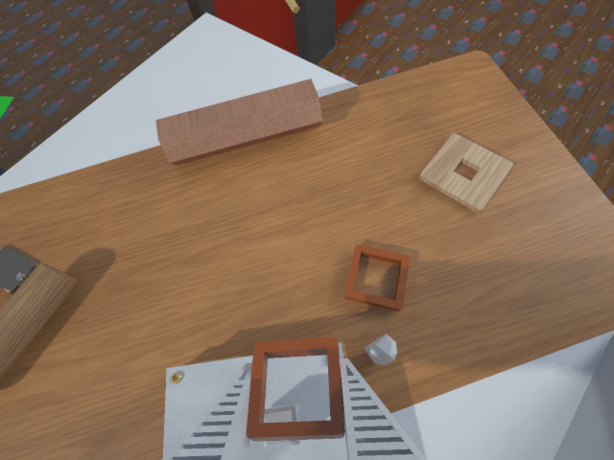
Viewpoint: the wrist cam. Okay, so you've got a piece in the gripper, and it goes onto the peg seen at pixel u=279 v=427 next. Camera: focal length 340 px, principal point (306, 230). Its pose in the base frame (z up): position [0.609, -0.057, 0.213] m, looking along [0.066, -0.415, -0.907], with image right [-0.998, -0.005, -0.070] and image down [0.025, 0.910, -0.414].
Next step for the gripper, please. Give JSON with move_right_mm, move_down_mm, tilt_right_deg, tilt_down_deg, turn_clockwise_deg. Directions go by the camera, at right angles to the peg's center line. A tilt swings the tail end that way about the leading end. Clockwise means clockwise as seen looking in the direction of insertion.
{"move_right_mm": -9.1, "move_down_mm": 14.8, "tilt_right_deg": 4, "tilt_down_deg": 16, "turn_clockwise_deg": -5}
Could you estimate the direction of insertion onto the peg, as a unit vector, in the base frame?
[0.00, 0.00, -1.00]
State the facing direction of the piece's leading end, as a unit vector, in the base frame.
[-0.07, 0.28, -0.96]
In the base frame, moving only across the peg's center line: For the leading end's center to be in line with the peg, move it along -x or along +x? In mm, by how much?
9.1 mm +x
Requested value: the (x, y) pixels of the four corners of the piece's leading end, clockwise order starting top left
(258, 348), (338, 343), (345, 438), (250, 441)
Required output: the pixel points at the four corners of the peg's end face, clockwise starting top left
(264, 414), (291, 410), (294, 441), (266, 445)
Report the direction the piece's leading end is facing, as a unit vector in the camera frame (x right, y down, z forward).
[0.13, 0.65, 0.75]
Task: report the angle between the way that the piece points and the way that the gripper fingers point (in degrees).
61
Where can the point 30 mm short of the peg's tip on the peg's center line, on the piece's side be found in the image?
(266, 437)
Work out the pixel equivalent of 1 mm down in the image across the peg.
2.7
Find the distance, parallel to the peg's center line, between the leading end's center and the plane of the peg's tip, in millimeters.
Can't tell exactly from nearly end-on: roughly 10 to 28 mm. A look from the side would settle it.
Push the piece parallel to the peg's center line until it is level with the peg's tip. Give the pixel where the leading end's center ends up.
(301, 388)
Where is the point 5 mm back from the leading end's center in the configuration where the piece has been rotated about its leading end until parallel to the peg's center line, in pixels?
(296, 389)
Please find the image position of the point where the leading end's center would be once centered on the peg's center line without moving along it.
(273, 432)
